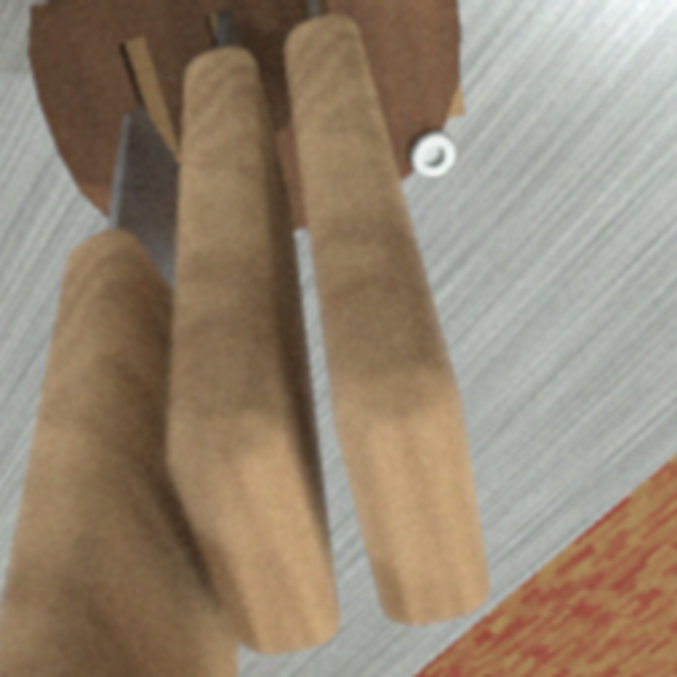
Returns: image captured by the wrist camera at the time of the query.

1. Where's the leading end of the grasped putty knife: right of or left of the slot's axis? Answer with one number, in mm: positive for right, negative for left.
1.7
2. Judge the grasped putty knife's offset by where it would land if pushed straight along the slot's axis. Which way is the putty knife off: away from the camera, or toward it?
away
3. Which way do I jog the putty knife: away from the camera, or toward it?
toward
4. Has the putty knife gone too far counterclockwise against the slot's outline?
Yes
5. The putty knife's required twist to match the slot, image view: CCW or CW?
CW
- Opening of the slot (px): [154, 115]
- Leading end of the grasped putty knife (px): [165, 145]
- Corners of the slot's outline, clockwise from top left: [117, 44], [143, 36], [188, 180], [164, 187]
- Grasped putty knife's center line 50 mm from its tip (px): [150, 347]
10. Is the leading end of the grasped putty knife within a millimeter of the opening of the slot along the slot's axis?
Yes
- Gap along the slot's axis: 0.2 mm
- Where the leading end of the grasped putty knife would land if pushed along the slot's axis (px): [165, 145]
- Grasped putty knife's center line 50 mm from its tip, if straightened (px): [150, 347]
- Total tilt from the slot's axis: 0°
